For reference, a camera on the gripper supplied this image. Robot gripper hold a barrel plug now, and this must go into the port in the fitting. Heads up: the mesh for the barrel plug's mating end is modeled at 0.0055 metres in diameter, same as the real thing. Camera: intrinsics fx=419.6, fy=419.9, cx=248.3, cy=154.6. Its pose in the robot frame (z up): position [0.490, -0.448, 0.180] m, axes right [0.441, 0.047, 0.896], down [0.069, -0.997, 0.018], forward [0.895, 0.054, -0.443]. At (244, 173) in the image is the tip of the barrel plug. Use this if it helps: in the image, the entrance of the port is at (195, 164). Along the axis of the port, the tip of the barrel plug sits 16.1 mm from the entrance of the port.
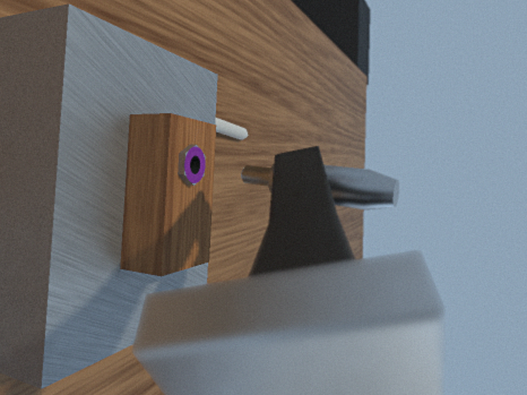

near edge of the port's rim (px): (189, 164)
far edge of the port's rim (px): (200, 165)
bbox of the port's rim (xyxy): [189, 155, 200, 174]
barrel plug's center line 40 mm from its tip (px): (379, 191)
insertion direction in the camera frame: [-0.90, -0.02, 0.44]
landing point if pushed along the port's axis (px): (199, 171)

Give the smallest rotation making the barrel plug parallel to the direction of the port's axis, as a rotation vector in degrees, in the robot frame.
[-4, 4, 0]

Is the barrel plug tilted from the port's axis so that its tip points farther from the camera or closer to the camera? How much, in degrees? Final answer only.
farther, 4.3 deg

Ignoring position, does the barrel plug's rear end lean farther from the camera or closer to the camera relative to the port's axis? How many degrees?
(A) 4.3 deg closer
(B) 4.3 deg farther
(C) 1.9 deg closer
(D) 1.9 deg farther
A

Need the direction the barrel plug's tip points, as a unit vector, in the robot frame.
[0.07, 0.07, -0.99]

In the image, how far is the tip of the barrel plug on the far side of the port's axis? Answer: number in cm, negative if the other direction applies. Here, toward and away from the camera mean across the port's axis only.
0.24

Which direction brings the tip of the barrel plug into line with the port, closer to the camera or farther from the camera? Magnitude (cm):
closer, 0.24 cm

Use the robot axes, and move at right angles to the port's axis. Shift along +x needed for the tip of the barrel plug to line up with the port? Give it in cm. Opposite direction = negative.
-0.25

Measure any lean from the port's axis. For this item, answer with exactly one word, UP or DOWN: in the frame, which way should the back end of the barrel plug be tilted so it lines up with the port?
UP
